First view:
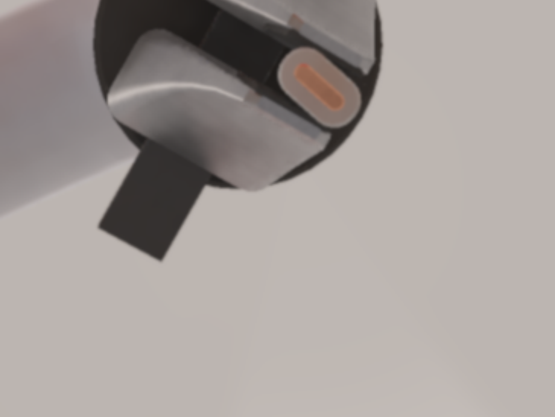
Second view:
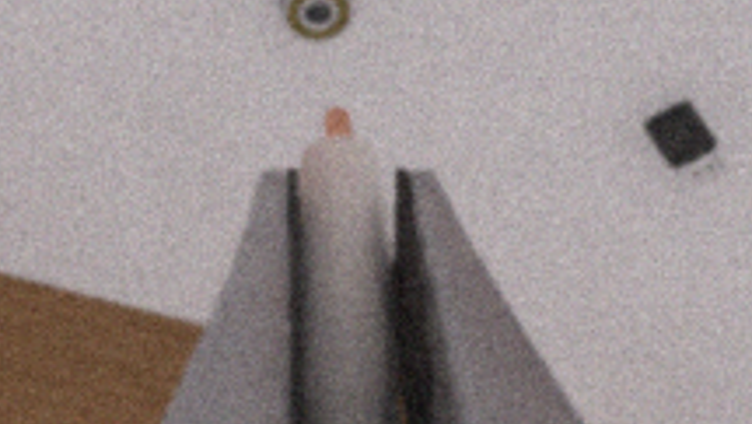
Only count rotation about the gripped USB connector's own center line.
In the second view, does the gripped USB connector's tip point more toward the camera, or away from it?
away
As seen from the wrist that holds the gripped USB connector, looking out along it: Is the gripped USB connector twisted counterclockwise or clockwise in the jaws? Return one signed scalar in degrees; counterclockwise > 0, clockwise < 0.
11
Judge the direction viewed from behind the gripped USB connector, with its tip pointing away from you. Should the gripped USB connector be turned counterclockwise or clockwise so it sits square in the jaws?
clockwise
